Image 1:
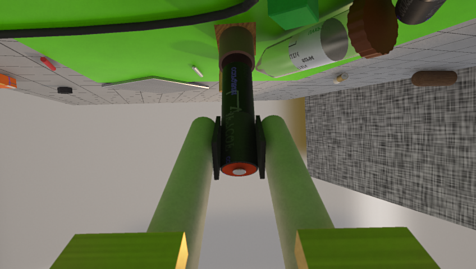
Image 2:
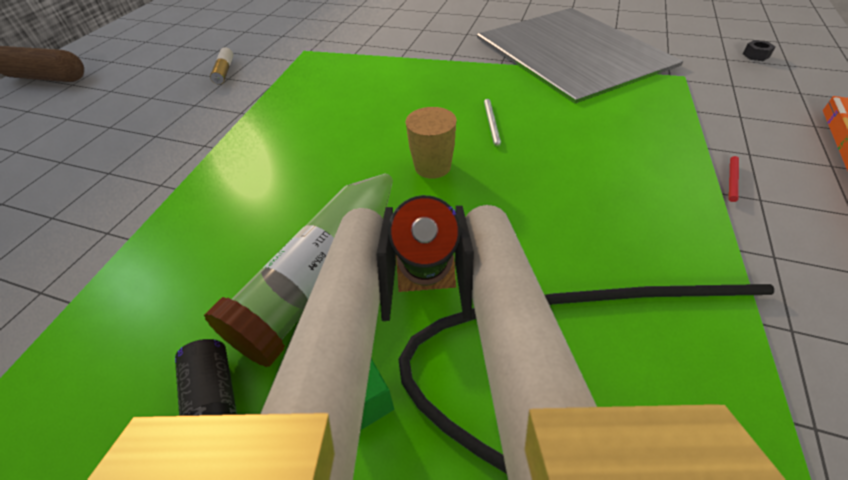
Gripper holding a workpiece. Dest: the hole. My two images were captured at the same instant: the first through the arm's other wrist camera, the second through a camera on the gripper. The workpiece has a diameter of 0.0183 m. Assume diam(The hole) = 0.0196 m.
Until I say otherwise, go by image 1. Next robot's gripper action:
It's lined up and straight, so guide it straight in.
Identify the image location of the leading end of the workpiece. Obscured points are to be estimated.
(237, 72)
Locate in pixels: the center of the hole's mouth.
(236, 65)
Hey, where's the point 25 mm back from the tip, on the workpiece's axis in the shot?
(237, 104)
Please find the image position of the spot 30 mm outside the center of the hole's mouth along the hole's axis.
(237, 102)
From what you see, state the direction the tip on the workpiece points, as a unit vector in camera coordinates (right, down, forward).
[-0.02, -0.85, 0.52]
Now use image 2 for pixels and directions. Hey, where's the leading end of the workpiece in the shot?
(425, 254)
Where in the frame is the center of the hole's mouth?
(425, 256)
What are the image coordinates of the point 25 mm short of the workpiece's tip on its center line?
(424, 248)
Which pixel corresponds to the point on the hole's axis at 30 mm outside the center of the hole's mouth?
(425, 248)
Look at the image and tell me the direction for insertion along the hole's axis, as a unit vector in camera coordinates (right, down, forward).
[0.00, 0.13, 0.99]
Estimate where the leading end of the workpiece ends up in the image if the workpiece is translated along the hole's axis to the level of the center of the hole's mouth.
(425, 256)
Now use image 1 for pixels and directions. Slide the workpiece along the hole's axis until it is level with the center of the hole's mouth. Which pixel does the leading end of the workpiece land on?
(236, 65)
